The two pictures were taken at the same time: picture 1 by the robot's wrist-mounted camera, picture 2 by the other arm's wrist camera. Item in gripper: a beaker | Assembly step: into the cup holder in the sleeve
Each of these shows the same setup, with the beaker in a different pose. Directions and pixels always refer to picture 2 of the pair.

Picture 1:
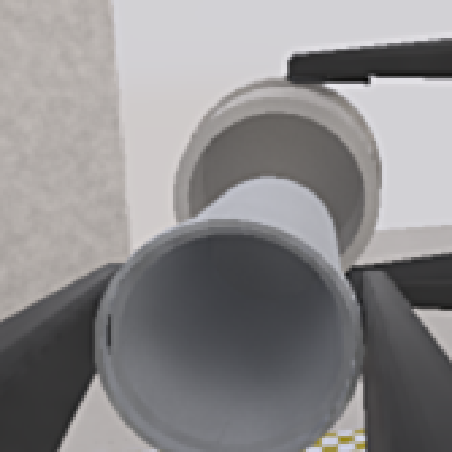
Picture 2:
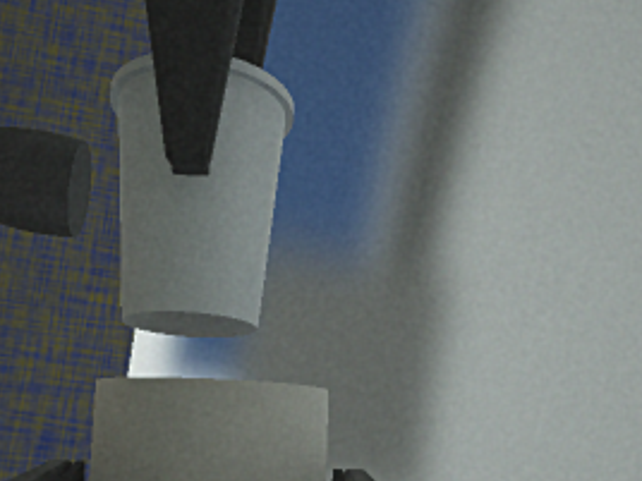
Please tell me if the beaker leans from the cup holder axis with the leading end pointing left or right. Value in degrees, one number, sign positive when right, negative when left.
0

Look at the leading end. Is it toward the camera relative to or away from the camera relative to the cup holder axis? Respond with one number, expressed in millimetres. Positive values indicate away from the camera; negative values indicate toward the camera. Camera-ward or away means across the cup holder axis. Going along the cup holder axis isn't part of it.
0.9

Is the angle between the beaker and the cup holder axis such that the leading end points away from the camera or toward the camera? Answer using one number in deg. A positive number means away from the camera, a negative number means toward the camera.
-2
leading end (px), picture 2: [190, 325]
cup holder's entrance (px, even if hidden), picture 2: [215, 386]
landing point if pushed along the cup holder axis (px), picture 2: [187, 386]
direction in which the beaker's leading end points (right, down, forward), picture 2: [-0.03, 0.99, -0.15]

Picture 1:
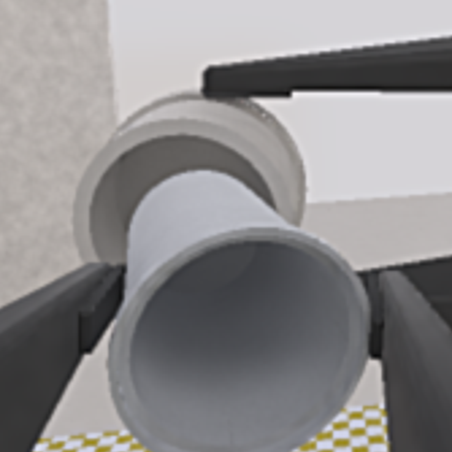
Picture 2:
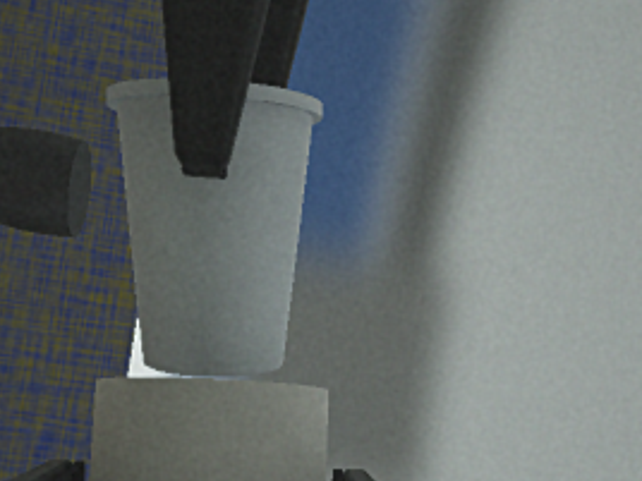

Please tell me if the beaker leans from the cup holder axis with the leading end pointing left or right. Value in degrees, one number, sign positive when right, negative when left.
2

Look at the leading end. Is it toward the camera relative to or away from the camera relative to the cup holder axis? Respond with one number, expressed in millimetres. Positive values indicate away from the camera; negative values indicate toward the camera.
-3.3

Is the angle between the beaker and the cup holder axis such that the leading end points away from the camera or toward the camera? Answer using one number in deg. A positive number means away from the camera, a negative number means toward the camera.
18
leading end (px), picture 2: [213, 360]
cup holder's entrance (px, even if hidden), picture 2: [215, 386]
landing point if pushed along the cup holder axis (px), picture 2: [212, 385]
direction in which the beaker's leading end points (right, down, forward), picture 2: [-0.04, 0.98, 0.20]

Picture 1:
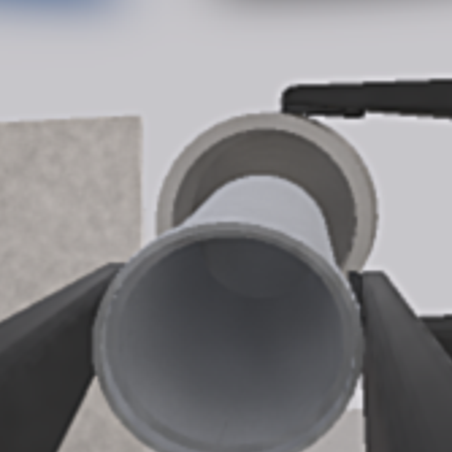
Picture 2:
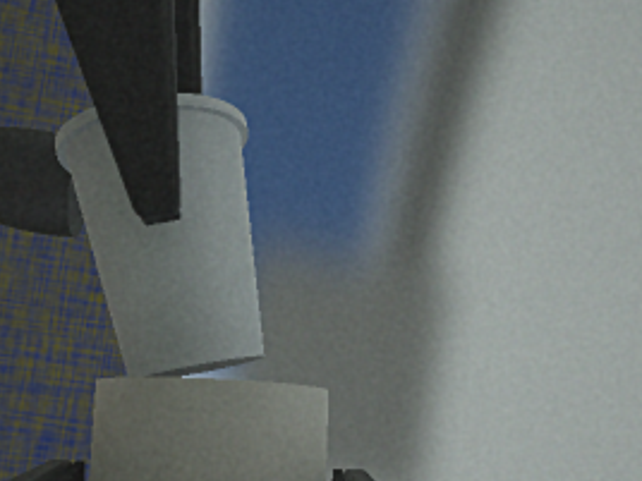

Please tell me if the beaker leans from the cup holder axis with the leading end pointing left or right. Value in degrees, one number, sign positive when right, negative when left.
14

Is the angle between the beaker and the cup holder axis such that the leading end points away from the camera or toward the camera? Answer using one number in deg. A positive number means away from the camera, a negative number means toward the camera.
1
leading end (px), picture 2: [198, 369]
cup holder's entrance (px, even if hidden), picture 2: [215, 386]
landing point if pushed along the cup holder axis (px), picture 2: [197, 386]
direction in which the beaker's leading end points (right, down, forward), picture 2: [0.20, 0.98, -0.05]

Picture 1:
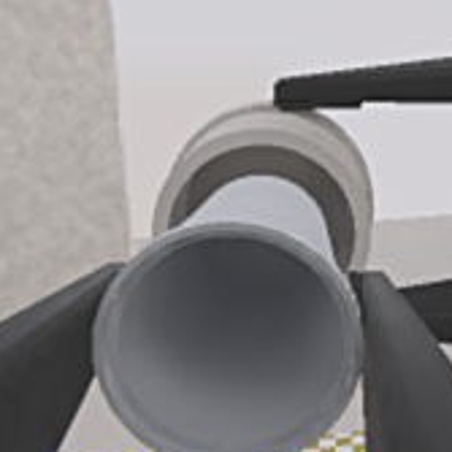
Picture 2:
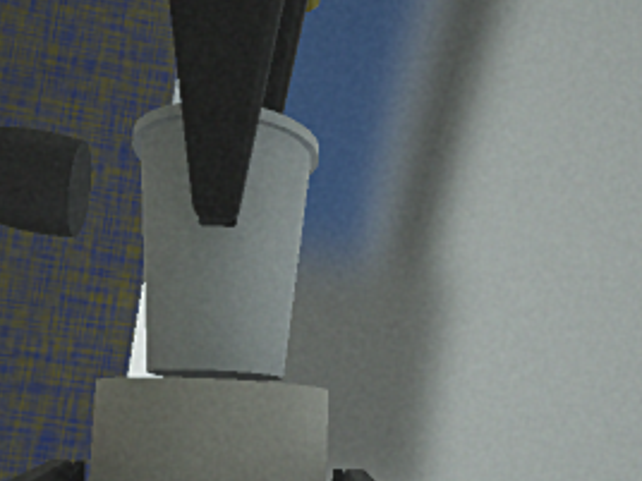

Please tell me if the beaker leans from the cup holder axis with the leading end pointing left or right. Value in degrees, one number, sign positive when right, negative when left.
0

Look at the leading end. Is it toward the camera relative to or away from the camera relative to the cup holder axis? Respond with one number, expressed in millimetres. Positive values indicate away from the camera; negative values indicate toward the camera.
0.0

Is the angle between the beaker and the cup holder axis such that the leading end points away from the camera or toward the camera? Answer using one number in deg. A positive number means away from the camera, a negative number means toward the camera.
0
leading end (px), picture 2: [215, 375]
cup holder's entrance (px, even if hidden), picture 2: [215, 386]
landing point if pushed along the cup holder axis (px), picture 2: [215, 386]
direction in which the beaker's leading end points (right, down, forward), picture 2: [-0.04, 0.99, -0.11]

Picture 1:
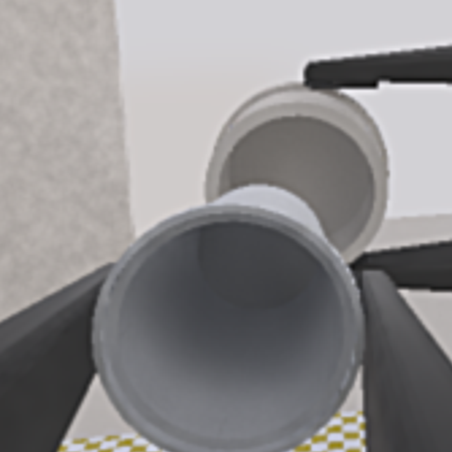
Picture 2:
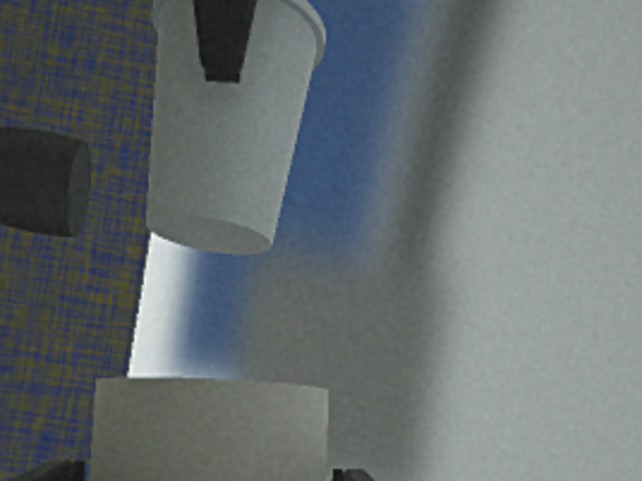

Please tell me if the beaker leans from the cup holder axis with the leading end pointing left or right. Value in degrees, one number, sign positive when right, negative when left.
-5

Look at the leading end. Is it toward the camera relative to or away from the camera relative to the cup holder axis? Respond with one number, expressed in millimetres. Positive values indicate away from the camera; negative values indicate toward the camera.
5.6

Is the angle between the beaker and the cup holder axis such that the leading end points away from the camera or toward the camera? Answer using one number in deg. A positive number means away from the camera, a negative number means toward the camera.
1
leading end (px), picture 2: [209, 236]
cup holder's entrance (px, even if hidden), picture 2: [215, 386]
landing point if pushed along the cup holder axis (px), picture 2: [201, 388]
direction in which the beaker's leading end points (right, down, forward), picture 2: [-0.13, 0.99, -0.11]
